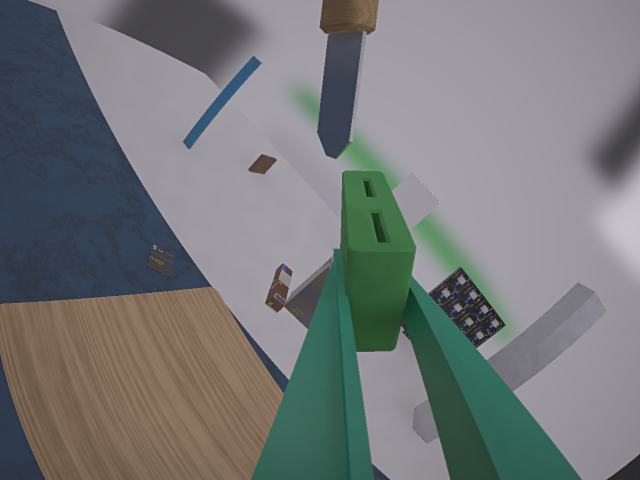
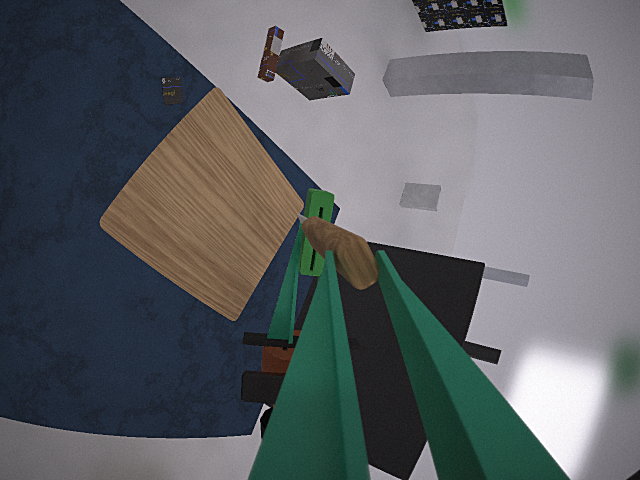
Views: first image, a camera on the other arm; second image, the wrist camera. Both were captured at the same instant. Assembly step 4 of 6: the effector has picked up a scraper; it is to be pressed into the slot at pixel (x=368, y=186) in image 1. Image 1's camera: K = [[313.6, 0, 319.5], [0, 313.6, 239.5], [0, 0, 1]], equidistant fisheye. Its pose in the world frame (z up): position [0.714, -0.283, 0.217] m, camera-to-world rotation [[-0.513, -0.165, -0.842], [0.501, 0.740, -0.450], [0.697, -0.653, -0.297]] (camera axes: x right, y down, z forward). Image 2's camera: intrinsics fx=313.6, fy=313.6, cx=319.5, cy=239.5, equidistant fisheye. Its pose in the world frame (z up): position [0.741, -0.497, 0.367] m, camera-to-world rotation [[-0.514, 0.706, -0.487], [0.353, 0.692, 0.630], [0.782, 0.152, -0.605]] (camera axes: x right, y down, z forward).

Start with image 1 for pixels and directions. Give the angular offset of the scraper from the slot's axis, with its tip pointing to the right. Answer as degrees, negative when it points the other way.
-6
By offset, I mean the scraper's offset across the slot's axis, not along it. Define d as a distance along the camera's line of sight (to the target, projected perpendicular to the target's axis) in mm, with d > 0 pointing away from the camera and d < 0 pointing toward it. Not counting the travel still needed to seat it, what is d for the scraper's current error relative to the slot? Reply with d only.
-4.3
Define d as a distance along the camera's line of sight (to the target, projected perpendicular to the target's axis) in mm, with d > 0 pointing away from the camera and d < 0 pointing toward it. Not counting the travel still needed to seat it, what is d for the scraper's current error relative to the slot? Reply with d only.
-4.3
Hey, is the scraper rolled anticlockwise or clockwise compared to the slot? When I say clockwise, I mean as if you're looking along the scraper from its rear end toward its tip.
Anticlockwise
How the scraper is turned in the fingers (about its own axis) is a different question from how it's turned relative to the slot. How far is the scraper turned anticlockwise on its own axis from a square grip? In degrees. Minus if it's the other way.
29
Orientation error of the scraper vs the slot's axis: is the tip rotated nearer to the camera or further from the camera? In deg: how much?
3° nearer
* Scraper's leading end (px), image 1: (331, 157)
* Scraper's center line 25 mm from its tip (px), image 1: (339, 91)
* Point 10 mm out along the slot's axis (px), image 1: (369, 163)
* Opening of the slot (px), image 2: (319, 219)
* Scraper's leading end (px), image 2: (302, 223)
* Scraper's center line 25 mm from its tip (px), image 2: (308, 228)
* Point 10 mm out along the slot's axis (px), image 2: (321, 221)
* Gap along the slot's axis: 12.9 mm
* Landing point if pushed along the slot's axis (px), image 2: (301, 221)
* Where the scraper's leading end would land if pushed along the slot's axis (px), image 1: (331, 189)
